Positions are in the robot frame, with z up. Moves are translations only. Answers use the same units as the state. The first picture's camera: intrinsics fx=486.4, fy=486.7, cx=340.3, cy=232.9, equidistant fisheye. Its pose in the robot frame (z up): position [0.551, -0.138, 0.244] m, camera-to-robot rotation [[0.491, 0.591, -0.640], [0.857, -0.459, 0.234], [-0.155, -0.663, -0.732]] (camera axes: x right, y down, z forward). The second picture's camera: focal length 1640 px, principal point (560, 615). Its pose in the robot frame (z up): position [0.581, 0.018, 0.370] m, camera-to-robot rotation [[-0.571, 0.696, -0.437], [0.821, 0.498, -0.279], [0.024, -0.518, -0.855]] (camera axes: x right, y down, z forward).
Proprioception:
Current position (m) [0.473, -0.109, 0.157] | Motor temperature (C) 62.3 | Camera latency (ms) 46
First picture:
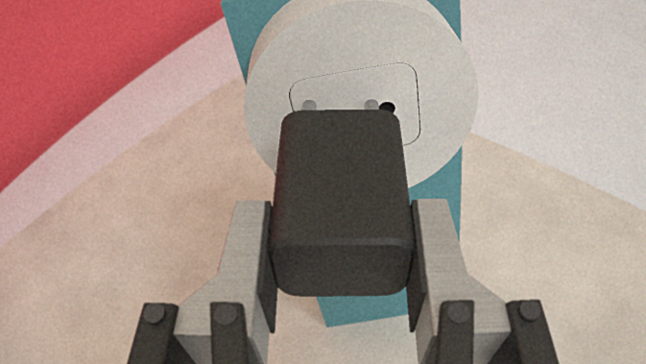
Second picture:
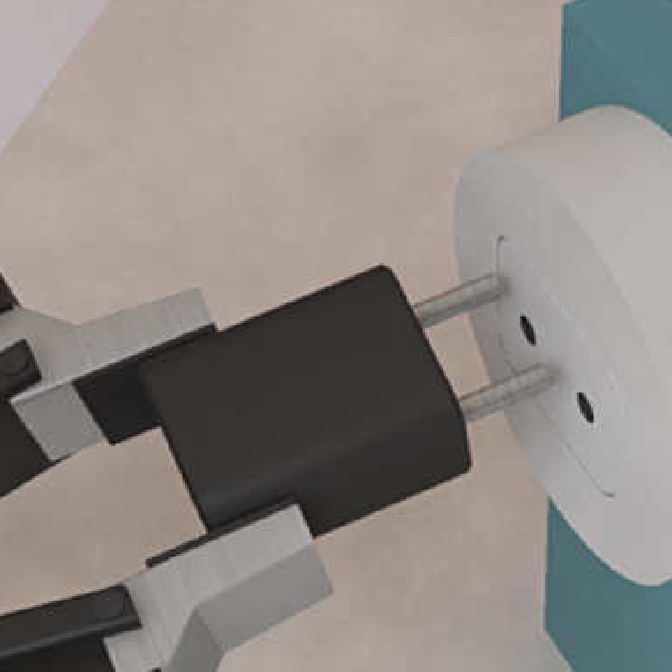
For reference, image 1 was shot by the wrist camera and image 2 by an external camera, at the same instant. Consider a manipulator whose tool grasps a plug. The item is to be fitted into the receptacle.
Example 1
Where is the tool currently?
[0.473, -0.109, 0.157]
